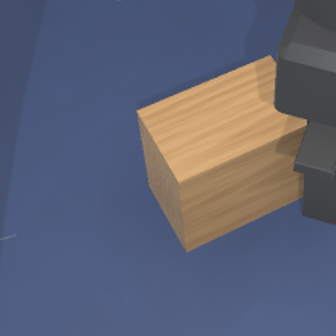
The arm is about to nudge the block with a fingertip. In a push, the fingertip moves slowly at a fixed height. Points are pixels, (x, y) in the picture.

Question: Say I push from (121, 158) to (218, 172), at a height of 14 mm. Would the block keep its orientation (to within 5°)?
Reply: No.
